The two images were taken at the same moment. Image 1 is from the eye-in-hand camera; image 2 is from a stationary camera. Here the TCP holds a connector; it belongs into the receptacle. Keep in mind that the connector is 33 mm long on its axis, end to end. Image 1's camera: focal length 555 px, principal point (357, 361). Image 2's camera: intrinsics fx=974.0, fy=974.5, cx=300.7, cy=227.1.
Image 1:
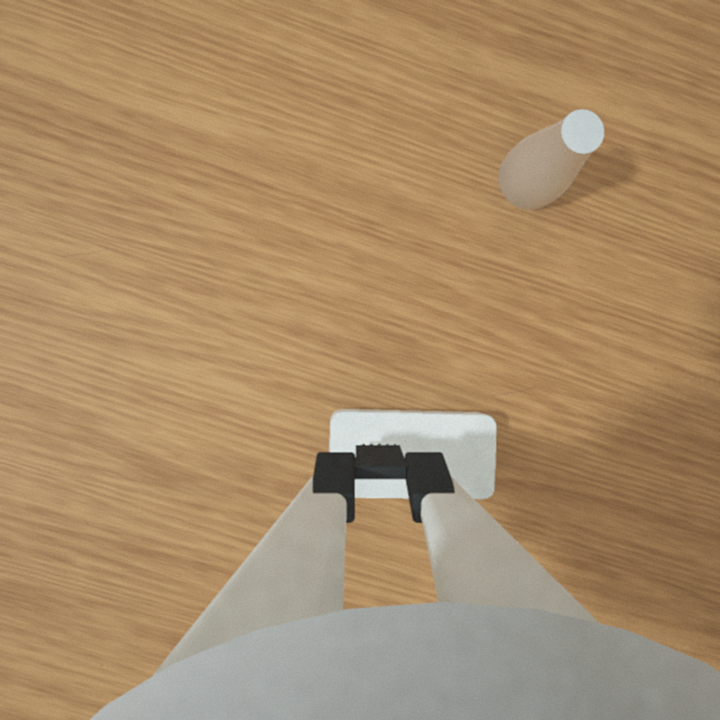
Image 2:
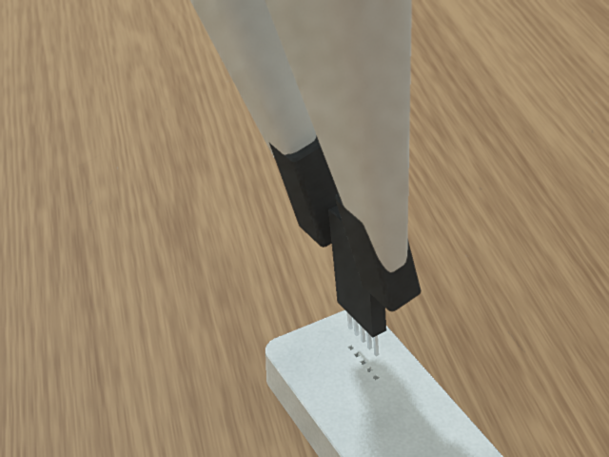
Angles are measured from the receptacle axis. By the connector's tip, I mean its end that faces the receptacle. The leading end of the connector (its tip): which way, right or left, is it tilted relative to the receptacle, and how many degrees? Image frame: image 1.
Right, 4°
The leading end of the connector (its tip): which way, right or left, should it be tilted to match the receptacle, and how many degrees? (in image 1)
Left, 4°
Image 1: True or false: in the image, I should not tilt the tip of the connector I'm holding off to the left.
False
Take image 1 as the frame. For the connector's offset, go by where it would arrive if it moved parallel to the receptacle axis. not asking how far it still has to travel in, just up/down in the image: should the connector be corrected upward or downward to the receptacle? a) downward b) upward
a
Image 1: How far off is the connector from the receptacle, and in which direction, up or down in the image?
0.7 mm up
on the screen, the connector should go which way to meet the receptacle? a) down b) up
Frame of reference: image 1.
a
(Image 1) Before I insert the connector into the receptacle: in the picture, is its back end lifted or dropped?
Dropped
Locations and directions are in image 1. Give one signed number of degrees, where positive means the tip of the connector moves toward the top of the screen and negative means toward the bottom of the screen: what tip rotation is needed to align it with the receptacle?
-4
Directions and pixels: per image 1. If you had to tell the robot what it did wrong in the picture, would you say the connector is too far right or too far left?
I'd say it's too far left.
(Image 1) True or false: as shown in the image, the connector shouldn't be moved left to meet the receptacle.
True
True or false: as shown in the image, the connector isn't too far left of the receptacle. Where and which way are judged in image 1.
False
